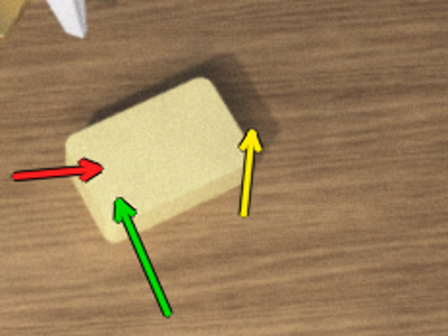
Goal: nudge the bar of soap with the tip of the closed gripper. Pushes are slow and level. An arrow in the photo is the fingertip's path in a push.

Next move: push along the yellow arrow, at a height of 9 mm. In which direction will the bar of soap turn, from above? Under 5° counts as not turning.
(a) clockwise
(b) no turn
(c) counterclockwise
c
